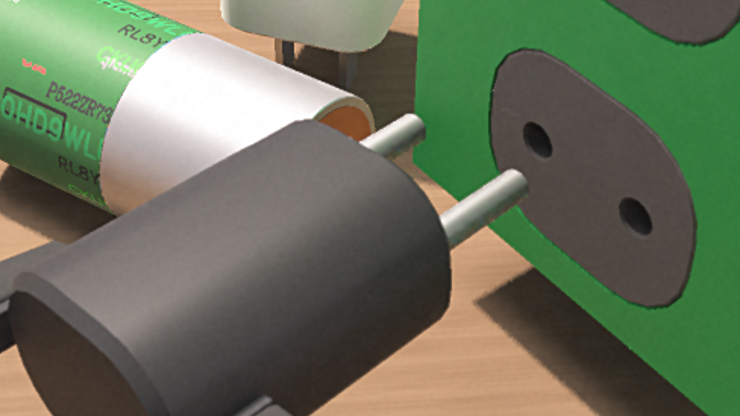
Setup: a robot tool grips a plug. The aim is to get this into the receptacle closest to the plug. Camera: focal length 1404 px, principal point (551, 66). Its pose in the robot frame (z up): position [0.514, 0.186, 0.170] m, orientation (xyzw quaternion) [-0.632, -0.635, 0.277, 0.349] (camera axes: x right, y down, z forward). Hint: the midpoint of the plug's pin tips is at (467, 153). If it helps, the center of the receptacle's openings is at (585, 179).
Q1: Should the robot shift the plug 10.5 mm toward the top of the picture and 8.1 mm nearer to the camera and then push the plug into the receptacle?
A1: Not yet. That move goes the wrong way. Swing the plug's rear end 5 degrees toward the top of the picture and 4 degrees further from the camera, pivoting on its tip. Twist it 6 degrees clockwise, as seen from its rear end. Move the plug 10.5 mm toward the bottom of the picture and 8.1 mm nearer to the camera. Then slide it straight in.

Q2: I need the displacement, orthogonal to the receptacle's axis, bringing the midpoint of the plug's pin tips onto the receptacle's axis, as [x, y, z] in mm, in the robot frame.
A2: [10.1, 8.6, -0.2]

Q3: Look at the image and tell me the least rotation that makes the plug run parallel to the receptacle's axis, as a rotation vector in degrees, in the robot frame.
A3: [0, 0, -6]

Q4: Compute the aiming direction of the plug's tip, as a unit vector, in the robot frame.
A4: [-0.72, 0.69, 0.00]

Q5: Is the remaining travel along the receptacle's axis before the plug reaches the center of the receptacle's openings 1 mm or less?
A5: no

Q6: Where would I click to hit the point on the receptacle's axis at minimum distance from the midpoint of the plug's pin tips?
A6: (533, 208)

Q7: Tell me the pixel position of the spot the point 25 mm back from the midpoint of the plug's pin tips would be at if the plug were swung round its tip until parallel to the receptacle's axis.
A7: (313, 232)
